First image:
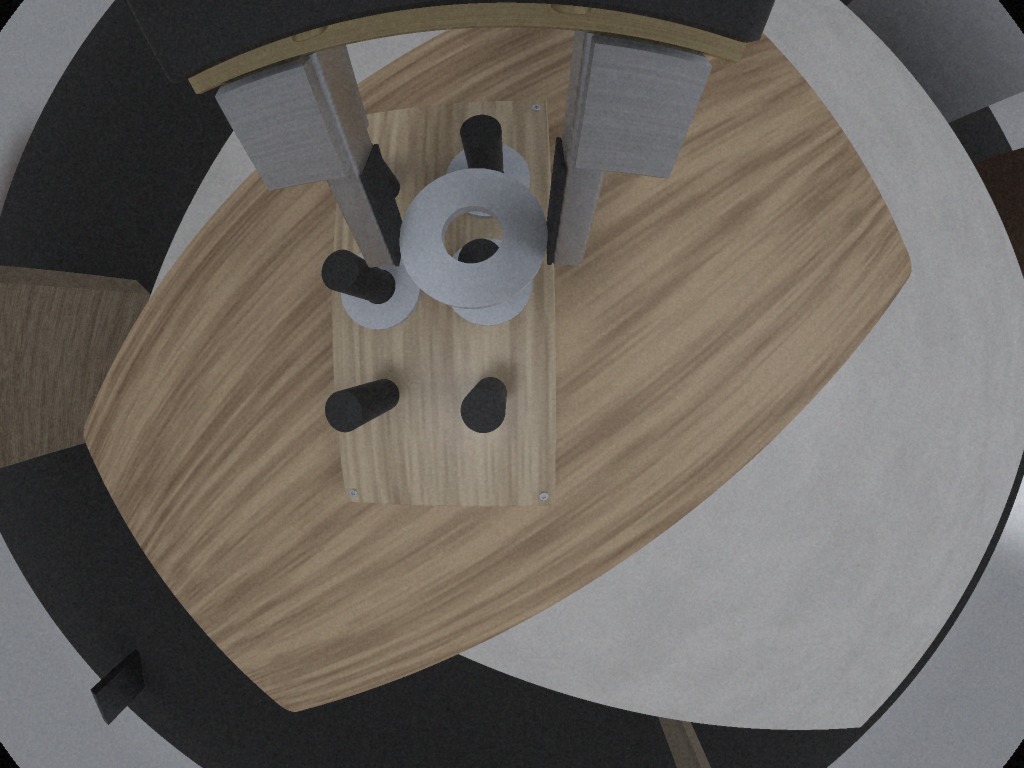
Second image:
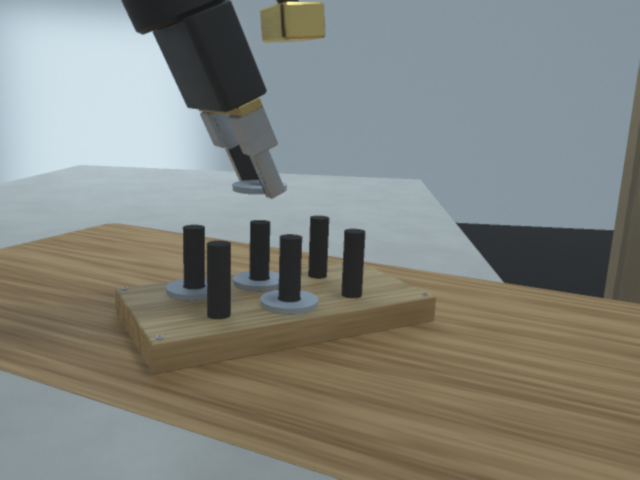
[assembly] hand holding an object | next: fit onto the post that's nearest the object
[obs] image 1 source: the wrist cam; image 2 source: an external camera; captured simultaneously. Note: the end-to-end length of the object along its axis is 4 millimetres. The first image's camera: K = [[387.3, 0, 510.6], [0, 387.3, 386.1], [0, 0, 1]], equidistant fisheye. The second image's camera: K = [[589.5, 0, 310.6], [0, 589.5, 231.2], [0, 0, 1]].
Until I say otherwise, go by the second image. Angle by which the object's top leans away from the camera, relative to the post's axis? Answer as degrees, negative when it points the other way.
-1
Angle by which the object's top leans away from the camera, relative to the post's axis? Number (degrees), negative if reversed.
-1
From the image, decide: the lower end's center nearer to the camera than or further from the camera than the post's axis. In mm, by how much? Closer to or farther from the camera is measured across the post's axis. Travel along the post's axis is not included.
Nearer, 0.3 mm
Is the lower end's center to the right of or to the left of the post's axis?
Left
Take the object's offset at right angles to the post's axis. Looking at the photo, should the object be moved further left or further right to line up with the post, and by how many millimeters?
Further right, 0.7 mm
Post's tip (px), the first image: [480, 260]
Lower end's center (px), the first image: [473, 238]
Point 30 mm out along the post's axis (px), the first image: [471, 234]
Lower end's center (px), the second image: [259, 190]
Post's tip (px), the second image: [260, 221]
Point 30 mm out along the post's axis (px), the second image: [260, 179]
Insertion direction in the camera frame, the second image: [-0.03, 0.97, 0.22]
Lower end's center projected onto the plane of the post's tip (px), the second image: [259, 221]
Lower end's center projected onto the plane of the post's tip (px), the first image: [480, 257]
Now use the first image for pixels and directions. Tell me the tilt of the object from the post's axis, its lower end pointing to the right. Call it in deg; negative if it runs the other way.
0
